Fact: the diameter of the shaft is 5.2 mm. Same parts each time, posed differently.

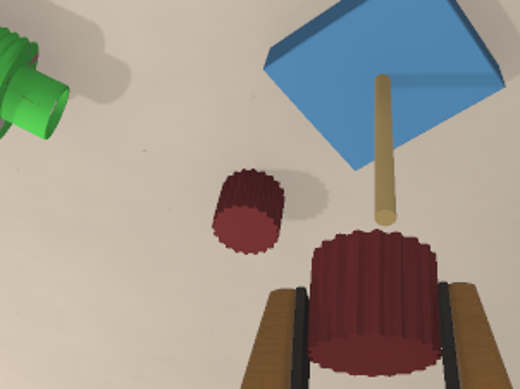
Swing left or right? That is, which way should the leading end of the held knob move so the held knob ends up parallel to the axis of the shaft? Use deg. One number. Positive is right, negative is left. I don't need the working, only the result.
-1.6

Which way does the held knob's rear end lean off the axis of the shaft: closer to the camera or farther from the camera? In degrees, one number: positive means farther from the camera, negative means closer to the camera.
15.5

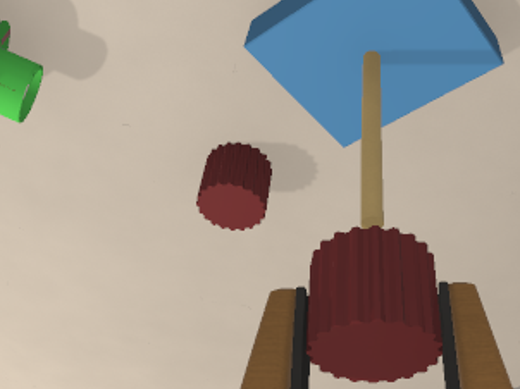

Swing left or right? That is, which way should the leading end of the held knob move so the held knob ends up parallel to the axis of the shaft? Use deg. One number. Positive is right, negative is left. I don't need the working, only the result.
0.0

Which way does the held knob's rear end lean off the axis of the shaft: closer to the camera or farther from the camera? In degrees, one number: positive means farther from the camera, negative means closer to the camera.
-0.1

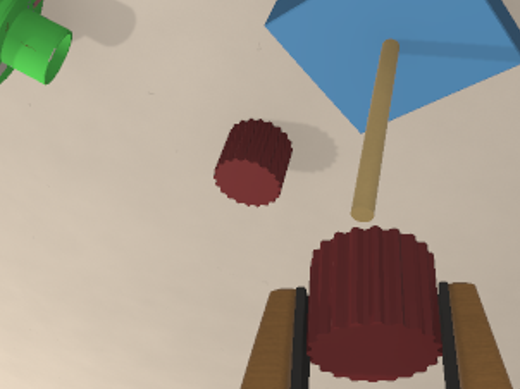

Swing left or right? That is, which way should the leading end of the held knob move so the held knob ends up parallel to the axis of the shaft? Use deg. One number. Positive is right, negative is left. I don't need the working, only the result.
6.6

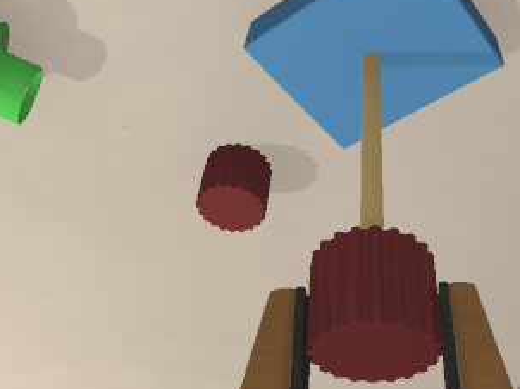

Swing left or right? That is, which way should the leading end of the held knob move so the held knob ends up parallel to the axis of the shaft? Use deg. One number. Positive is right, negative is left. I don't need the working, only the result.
0.0

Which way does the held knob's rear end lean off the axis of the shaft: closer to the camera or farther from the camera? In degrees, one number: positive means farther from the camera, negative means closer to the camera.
0.0

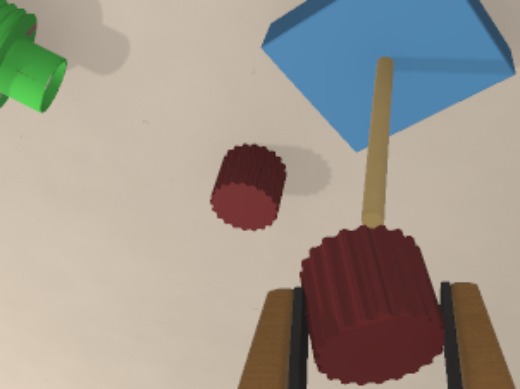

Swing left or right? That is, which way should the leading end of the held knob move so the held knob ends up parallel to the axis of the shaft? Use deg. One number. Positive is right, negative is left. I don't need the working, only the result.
14.2

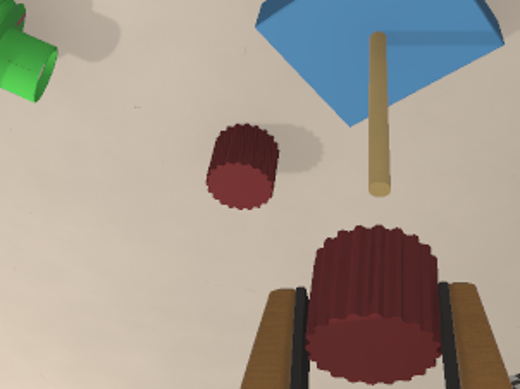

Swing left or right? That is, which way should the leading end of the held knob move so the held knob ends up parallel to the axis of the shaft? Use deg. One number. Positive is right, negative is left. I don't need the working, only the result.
-3.0

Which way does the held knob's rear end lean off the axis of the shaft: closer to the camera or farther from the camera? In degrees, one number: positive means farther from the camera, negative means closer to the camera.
-3.7

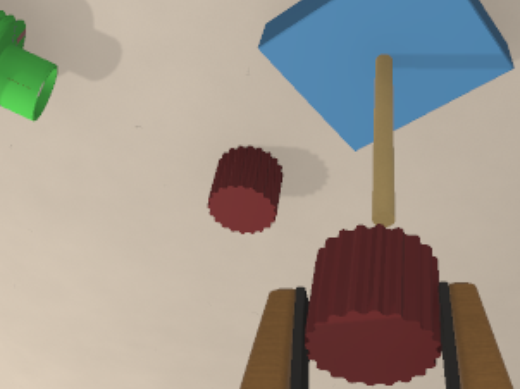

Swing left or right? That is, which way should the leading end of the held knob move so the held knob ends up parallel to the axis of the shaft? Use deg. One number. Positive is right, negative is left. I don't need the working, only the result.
-2.7

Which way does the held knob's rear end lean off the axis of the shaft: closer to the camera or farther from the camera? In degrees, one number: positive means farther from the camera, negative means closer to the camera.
-3.7

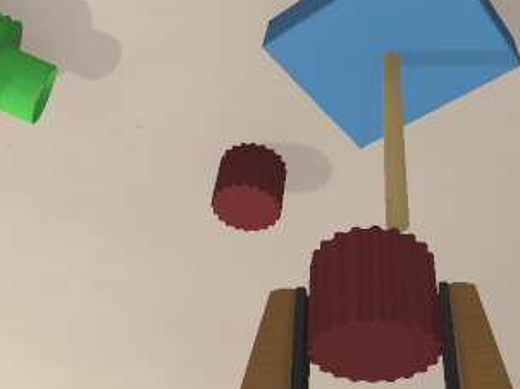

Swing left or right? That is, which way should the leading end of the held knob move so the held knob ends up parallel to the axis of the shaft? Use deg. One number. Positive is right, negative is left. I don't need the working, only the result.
0.0

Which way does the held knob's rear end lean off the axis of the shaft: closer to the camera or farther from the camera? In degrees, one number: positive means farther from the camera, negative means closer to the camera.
0.0
